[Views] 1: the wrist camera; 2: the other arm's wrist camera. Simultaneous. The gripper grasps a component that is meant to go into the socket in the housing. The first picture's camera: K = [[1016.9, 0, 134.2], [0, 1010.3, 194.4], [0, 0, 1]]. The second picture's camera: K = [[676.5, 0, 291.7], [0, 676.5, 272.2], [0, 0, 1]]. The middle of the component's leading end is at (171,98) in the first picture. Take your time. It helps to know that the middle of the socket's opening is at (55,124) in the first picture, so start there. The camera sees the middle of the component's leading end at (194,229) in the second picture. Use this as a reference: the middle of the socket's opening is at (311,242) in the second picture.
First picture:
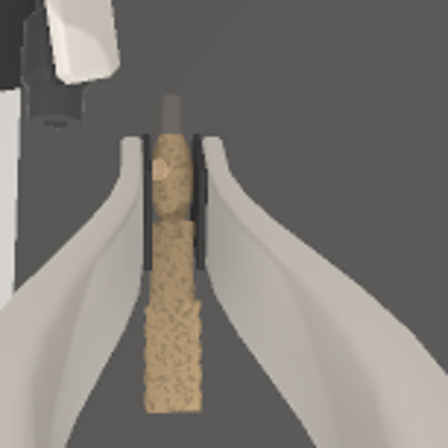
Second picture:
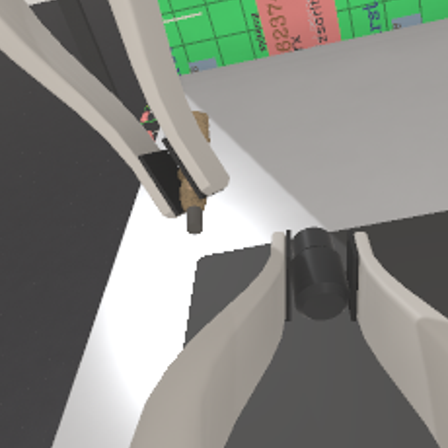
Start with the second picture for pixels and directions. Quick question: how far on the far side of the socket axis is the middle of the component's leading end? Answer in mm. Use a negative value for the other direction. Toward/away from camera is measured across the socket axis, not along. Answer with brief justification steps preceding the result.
The second picture: leading end at (194,229), socket at (311,242)
The first picture: leading end at (171,98), socket at (55,124)
Let g be the gap along the axis, d the offset away from the second picture's camera, and s the offset to the right in the second picture
s ≈ -31.9 mm
In the second picture it looks 9.5 mm out along the axis: 0.7 g - 0.7 d - 0.08 s = 9.5
In the first picture it looks -5.6 mm out along the axis: 0.95 g + 0.25 d + 0.2 s = -5.6
Solving: g = 2.7 mm, d = -7.2 mm
Answer: -7.2
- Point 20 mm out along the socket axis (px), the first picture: (51,218)
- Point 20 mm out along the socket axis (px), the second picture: (303,196)
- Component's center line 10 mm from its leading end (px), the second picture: (193,205)
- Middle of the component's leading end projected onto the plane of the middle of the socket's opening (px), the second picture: (194,236)
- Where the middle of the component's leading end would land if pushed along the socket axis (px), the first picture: (171,85)
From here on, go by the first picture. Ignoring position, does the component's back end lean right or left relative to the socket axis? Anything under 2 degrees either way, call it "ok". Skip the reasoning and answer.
ok
